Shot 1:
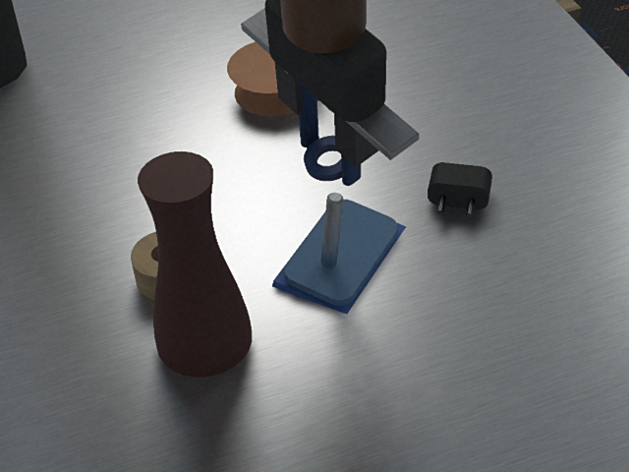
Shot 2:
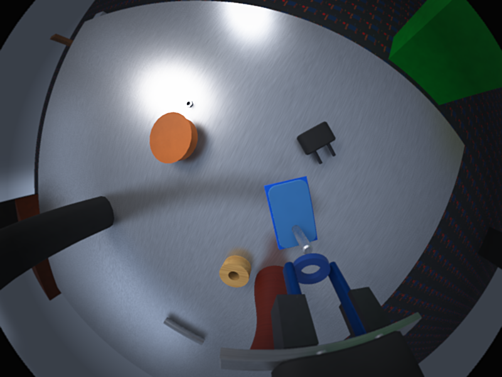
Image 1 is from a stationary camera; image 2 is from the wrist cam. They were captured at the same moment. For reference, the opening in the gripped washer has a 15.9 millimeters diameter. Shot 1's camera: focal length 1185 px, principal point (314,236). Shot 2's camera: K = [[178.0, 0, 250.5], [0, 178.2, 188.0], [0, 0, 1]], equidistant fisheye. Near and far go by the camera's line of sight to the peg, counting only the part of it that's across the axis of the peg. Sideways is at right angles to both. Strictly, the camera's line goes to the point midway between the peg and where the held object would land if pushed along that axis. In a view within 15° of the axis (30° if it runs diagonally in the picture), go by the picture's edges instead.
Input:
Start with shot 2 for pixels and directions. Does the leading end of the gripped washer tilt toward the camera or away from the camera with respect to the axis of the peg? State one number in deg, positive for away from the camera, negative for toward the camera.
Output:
-8
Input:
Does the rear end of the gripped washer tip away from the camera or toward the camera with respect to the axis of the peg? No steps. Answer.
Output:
Away
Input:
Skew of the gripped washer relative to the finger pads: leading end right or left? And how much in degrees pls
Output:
Hard to tell from this view: somewhere between 12° left and 22° right. A closer look or another angle would help.
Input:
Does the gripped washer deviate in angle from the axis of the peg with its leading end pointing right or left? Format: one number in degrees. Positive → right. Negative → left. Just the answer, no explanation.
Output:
13
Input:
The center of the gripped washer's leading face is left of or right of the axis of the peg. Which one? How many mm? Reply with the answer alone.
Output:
Left, 4.9 mm
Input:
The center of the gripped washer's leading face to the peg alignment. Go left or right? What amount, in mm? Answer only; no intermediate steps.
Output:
Right, 4.9 mm
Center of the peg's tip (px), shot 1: (335,196)
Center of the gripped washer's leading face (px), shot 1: (330,161)
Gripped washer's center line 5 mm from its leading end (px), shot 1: (329,156)
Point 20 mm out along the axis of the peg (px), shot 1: (337,172)
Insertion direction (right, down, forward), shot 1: [-0.06, 0.67, 0.74]
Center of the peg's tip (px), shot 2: (308,250)
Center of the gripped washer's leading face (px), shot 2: (310,266)
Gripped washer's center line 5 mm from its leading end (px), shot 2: (311,271)
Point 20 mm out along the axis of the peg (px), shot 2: (314,261)
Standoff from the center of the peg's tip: 26.3 mm
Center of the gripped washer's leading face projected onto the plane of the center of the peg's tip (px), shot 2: (302,251)
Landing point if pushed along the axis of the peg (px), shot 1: (327,193)
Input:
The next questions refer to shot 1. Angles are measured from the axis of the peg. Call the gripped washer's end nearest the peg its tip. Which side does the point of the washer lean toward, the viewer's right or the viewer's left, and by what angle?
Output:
The viewer's right, 14°
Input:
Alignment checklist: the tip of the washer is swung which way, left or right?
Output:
right
